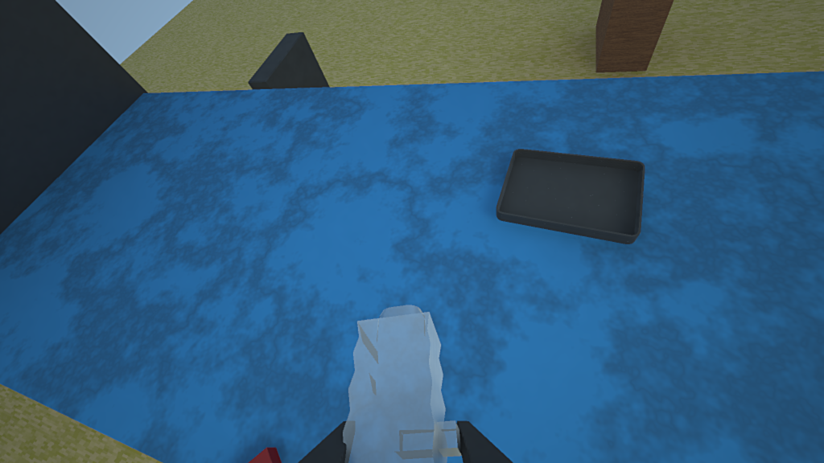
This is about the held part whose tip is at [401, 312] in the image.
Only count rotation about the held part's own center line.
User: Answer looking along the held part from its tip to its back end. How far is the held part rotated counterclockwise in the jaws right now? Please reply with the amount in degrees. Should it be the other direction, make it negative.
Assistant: -14

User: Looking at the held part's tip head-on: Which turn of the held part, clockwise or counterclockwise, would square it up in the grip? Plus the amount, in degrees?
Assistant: counterclockwise, 14°
